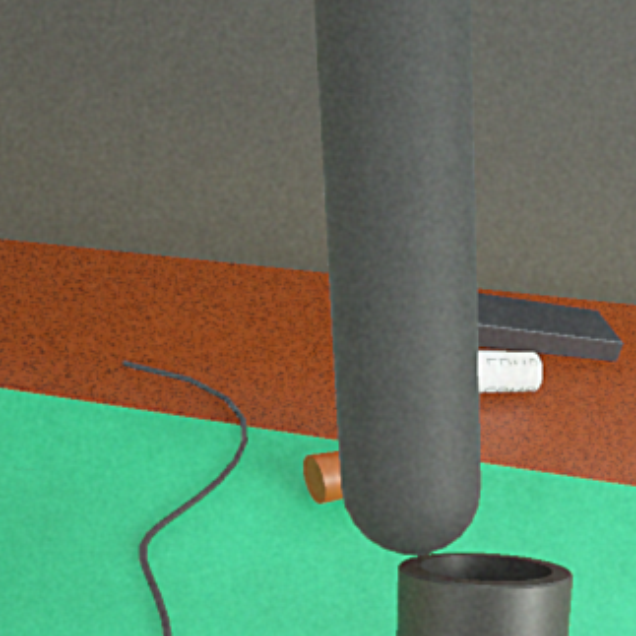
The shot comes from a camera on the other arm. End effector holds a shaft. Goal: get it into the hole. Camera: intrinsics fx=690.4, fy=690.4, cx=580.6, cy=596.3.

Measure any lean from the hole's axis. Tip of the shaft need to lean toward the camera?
No
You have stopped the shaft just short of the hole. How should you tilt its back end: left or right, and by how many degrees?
Right, 3.7°
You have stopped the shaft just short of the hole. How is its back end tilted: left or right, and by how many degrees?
Left, 3.7°
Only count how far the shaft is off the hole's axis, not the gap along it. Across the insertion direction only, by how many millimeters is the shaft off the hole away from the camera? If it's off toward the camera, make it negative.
-3.1 mm
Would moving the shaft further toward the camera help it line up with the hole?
No
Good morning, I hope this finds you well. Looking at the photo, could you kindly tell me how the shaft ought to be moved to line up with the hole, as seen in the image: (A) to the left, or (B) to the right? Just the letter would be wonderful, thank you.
B
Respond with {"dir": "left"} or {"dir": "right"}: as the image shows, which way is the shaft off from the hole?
{"dir": "left"}
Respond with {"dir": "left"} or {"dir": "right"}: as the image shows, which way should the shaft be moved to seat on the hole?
{"dir": "right"}
